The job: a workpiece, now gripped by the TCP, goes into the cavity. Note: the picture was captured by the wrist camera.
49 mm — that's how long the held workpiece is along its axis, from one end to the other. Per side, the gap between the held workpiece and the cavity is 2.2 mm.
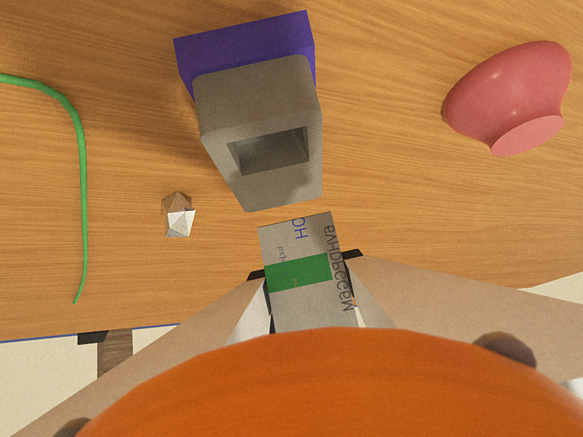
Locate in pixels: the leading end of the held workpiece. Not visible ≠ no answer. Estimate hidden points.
(296, 228)
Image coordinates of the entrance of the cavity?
(271, 153)
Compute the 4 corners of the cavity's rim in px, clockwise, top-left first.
(225, 143), (307, 125), (309, 161), (242, 176)
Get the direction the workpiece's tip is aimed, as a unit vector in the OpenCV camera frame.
[-0.20, -0.94, 0.29]
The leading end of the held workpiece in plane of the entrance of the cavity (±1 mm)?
no
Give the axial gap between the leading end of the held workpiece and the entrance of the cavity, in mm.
36
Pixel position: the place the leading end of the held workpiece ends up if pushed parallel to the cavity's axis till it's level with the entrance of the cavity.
(280, 151)
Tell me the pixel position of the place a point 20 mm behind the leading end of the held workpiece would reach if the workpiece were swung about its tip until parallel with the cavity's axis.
(307, 276)
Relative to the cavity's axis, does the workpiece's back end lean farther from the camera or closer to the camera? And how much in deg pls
0°
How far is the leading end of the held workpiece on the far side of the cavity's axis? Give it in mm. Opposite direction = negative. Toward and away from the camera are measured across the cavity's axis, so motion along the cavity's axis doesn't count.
0
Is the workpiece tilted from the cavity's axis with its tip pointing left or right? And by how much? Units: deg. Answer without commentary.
0°
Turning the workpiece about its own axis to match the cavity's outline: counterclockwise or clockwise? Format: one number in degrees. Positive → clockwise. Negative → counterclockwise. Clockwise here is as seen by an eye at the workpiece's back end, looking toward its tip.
2
